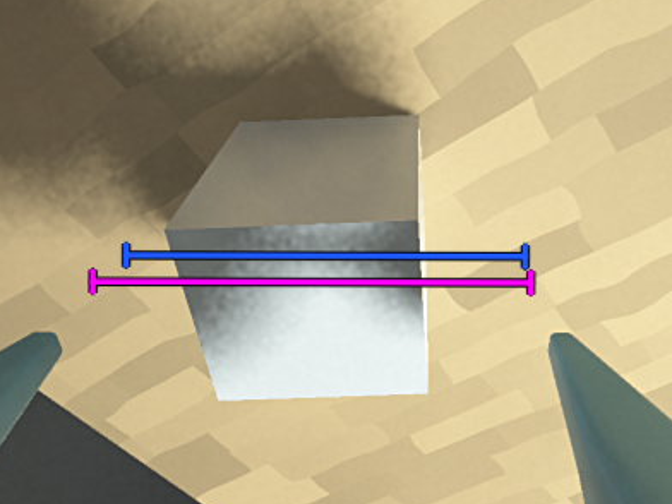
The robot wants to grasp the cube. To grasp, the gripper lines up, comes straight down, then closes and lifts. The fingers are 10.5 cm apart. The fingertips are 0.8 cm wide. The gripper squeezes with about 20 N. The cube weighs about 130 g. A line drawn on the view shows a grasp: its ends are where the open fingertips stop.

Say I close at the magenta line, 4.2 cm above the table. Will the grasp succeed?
Yes
